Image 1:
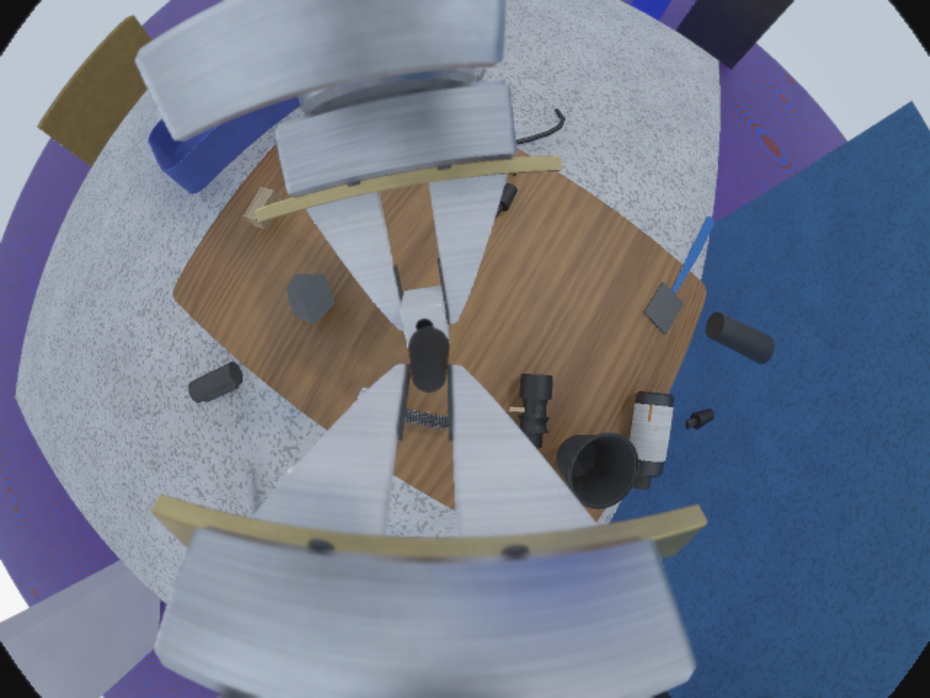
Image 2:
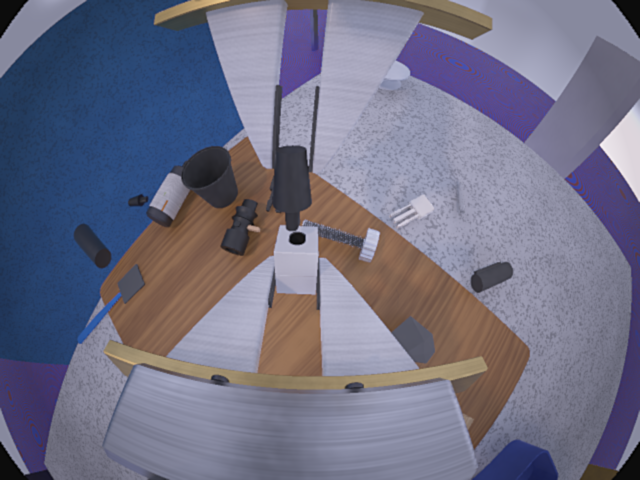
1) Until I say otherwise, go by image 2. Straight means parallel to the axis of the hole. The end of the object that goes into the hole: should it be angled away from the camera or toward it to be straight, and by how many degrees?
Toward the camera, 3°

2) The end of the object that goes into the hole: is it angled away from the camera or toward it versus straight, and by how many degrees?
Away from the camera, 3°

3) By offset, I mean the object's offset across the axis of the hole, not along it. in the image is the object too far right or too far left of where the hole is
too far left

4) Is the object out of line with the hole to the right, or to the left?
left

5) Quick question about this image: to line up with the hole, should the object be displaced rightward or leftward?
It should be displaced rightward.

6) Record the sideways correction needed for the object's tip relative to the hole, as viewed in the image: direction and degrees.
Left, 2°

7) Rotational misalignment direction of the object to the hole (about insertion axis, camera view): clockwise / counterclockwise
clockwise
